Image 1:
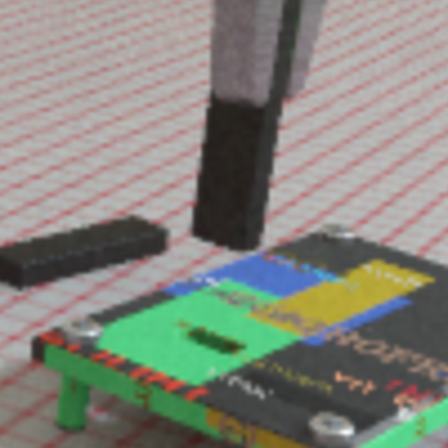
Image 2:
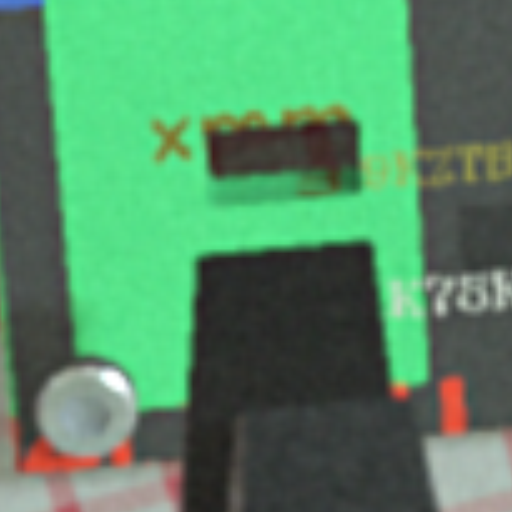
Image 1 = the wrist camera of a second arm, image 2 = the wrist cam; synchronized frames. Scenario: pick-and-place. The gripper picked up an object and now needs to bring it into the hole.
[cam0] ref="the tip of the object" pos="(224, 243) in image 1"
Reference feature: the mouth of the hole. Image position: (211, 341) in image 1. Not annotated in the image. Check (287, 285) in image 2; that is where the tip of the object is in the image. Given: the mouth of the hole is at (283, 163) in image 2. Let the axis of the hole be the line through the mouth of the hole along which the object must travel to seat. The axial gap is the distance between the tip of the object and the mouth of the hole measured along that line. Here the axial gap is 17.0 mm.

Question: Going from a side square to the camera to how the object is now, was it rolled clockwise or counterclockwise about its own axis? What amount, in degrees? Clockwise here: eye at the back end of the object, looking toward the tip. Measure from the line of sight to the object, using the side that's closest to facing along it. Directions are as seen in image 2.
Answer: 2 deg counterclockwise
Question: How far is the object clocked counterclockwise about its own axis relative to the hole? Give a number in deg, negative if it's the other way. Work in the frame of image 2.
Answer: 0
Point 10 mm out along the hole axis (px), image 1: (218, 284)
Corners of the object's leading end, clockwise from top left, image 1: (192, 237), (208, 231), (257, 249), (242, 254)
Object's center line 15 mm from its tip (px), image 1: (238, 152)
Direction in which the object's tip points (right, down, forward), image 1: [-0.12, 0.91, 0.39]
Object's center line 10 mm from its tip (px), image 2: (290, 374)
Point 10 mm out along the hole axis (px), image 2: (284, 230)
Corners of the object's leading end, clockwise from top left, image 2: (202, 256), (366, 242), (370, 313), (208, 328)
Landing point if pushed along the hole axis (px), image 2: (283, 163)
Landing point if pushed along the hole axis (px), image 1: (211, 341)
